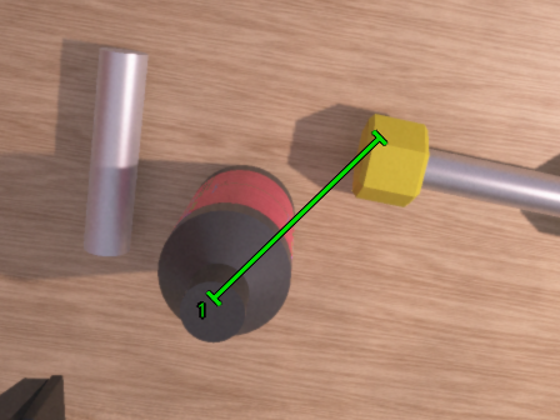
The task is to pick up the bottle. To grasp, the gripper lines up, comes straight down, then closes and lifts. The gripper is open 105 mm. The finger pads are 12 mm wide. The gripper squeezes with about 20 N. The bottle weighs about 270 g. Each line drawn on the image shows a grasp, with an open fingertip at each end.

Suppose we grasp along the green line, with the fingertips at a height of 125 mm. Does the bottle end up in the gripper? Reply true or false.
false
